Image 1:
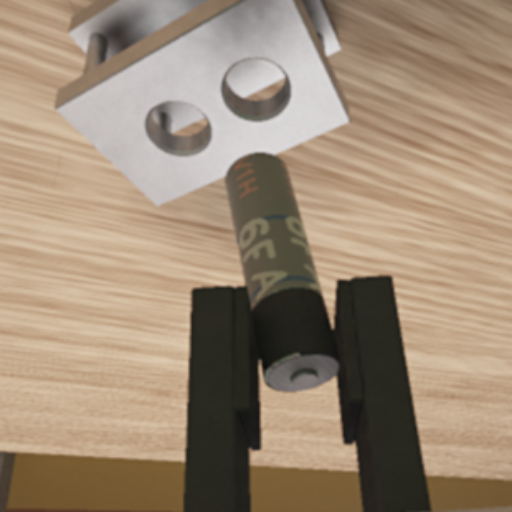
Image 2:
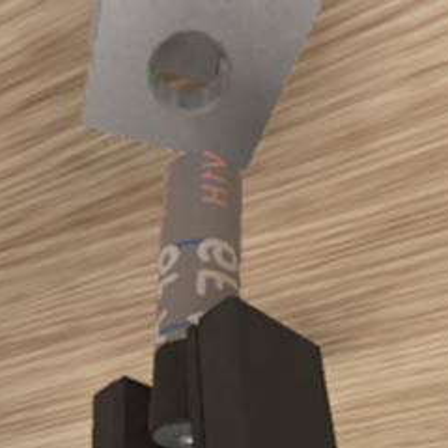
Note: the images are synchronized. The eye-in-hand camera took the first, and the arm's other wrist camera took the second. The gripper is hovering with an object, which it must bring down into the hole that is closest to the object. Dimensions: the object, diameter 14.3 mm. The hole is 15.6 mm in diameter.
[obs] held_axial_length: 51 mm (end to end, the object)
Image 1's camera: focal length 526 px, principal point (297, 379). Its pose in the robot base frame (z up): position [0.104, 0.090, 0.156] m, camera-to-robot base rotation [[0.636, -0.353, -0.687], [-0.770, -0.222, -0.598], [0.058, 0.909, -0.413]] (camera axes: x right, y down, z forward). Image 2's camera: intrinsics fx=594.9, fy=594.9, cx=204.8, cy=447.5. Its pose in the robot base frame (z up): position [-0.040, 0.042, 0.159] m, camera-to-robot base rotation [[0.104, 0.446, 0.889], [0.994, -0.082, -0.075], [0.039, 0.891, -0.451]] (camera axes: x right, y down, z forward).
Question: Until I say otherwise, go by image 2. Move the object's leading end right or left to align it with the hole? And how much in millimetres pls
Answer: left, 1.5 mm
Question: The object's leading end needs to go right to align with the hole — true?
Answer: no
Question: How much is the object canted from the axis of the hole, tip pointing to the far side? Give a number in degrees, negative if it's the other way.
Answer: -8
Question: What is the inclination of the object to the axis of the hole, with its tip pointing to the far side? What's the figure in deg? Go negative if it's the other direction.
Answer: -8
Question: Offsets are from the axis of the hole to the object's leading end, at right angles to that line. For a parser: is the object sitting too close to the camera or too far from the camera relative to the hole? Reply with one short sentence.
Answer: It is too far from the camera.
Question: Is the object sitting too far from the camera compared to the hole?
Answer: Yes
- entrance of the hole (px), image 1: (256, 91)
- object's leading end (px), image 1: (256, 178)
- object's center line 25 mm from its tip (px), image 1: (277, 265)
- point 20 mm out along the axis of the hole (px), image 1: (258, 150)
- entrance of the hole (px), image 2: (189, 75)
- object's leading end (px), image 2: (202, 180)
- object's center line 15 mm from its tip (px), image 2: (200, 249)
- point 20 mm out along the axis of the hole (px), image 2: (192, 140)
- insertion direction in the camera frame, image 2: [-0.04, -0.89, 0.45]
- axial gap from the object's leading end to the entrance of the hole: 30.1 mm
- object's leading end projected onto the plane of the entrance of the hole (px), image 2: (197, 79)
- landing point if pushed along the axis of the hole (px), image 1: (253, 85)
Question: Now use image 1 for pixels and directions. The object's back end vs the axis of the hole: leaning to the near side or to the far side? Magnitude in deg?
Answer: near side, 3 degrees
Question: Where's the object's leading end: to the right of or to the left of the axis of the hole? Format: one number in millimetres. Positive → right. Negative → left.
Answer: -0.6
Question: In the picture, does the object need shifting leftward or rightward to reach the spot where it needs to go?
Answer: It needs shifting rightward.
